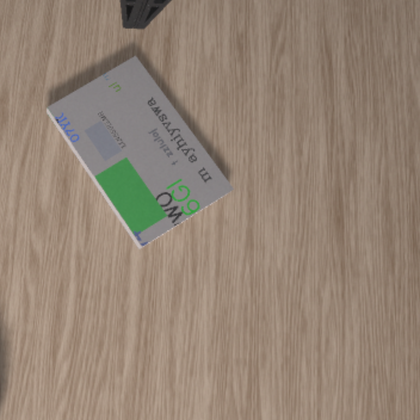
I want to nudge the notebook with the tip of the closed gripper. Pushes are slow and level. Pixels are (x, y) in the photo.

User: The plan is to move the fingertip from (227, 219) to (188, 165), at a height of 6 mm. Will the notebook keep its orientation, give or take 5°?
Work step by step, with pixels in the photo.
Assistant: In the photo, it goes mostly up.
The center of mass is at (137, 149).
The push's line passes right of the center of mass.
Pushing up, right of the center of mass, turns it counterclockwise.
Answer: No
